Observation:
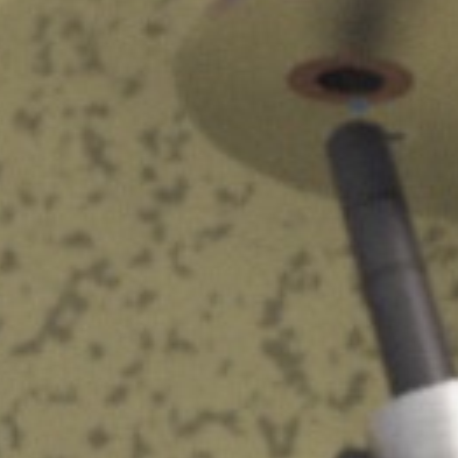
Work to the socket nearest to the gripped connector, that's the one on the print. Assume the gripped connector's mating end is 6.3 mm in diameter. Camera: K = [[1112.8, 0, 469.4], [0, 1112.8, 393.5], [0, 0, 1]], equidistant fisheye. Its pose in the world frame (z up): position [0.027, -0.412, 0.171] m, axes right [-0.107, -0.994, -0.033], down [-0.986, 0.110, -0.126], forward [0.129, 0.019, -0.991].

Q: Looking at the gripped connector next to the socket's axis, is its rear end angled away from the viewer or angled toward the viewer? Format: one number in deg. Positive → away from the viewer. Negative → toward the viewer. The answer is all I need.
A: -13
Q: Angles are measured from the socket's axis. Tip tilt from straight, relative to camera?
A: 13° away from the camera.
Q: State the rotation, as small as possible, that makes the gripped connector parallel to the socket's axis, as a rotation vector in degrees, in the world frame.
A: [-1, -10, -16]
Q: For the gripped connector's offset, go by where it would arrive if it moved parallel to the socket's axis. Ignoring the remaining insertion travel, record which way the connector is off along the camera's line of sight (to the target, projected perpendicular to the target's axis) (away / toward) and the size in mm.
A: Away, 2.7 mm
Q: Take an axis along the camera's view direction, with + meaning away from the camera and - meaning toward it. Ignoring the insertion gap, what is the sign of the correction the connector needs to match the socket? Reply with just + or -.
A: -
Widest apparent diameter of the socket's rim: 72 px
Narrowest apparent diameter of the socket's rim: 28 px
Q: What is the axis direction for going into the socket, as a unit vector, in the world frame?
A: [0.99, -0.11, 0.00]
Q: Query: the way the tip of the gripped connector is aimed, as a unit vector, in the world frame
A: [0.97, 0.18, -0.18]
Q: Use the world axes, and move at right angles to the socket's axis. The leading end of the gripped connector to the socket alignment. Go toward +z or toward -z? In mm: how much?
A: 2.8 mm +z
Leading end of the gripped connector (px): [353, 132]
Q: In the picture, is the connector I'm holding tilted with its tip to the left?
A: Yes
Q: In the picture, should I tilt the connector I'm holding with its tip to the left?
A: No
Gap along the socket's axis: 4.4 mm
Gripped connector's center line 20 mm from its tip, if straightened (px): [348, 330]
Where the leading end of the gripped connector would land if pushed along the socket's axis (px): [354, 91]
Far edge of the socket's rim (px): [349, 94]
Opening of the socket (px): [350, 81]
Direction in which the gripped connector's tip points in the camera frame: [-0.27, -0.91, 0.31]
